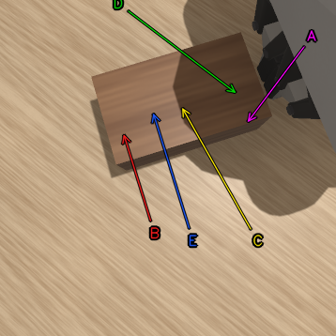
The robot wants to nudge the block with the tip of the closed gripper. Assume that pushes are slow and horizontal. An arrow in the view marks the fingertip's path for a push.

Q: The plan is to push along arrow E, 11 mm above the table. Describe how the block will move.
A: It slides, and turns clockwise by about 35° (seen from above).
